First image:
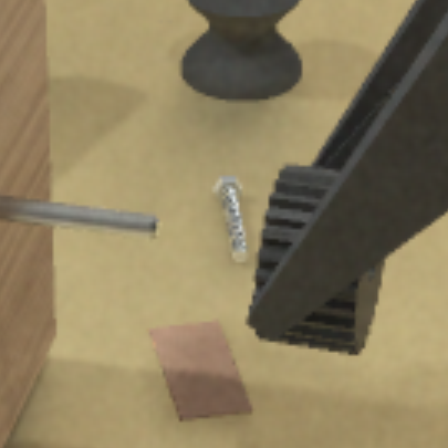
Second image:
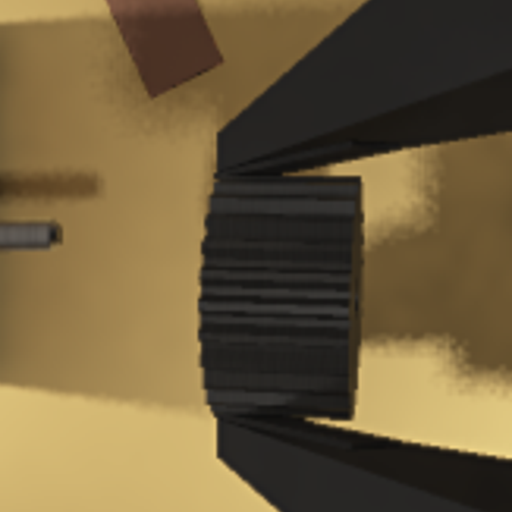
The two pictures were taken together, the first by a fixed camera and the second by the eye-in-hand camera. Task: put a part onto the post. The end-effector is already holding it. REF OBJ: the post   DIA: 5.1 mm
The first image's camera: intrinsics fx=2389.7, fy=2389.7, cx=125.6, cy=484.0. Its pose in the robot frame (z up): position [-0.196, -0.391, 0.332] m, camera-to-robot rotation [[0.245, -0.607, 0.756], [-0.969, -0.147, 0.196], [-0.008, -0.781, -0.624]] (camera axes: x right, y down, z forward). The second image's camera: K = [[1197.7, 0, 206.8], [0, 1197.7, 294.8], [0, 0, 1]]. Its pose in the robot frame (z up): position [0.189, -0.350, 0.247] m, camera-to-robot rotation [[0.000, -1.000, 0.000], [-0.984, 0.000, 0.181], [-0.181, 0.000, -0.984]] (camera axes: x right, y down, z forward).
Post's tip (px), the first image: (158, 228)
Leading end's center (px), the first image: (273, 251)
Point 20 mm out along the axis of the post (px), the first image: (256, 240)
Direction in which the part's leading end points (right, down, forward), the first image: [-0.96, -0.17, 0.22]
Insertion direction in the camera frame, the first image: [-0.97, -0.15, 0.20]
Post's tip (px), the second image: (60, 234)
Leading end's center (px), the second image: (219, 294)
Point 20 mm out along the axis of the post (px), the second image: (189, 233)
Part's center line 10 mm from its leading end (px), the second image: (288, 296)
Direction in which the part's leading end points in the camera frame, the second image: [-0.98, -0.03, 0.18]
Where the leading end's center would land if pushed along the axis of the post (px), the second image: (52, 294)
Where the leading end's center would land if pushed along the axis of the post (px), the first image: (147, 235)

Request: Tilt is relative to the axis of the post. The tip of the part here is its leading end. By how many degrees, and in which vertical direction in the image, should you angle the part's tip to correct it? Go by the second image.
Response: 2° down

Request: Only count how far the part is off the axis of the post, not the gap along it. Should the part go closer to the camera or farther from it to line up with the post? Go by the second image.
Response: Farther

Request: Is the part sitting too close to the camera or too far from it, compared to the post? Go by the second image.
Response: Too close

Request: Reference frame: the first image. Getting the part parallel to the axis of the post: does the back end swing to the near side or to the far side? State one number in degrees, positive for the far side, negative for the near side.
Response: 1

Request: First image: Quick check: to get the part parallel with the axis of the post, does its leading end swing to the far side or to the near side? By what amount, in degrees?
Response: 1 deg to the near side

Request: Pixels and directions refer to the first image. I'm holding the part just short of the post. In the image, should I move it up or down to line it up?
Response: up

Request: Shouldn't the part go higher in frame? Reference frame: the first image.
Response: Yes
